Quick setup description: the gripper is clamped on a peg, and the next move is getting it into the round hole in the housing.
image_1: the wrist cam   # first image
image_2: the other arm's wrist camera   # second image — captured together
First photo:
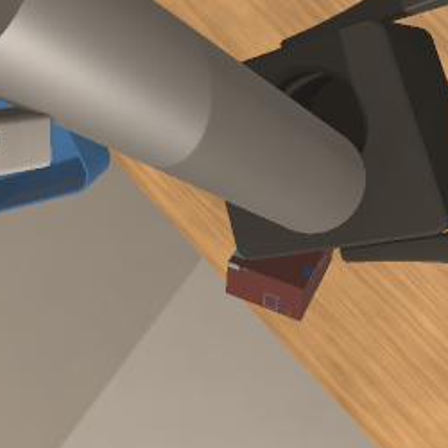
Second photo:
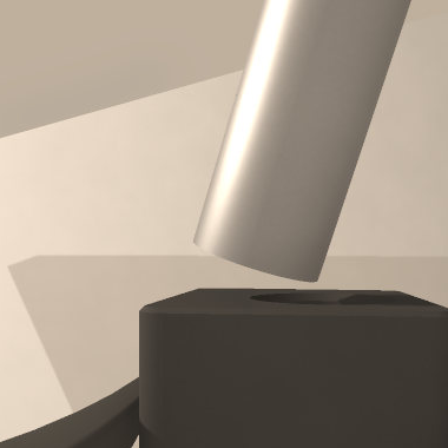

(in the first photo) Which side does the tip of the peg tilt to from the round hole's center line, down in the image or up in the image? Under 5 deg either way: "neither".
down
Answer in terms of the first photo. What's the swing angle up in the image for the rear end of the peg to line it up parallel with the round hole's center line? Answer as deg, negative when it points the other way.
-18
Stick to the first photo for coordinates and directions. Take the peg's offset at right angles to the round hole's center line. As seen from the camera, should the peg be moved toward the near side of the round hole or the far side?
far
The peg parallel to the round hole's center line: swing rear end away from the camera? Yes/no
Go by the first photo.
yes
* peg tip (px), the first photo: (310, 179)
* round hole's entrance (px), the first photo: (307, 123)
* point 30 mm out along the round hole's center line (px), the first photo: (258, 125)
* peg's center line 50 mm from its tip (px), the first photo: (225, 130)
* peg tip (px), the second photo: (256, 260)
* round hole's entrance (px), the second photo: (323, 298)
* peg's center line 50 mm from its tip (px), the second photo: (320, 54)
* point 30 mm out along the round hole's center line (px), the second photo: (325, 174)
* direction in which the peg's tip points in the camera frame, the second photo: [-0.31, 0.94, 0.15]
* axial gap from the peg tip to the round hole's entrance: 9 mm
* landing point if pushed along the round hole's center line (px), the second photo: (256, 297)
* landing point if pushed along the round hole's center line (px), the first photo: (323, 176)
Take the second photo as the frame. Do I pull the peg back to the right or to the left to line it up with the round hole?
right
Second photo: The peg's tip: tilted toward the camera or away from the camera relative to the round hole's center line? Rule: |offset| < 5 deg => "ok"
away
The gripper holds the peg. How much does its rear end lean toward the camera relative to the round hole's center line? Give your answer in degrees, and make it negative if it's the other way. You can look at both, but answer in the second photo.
6
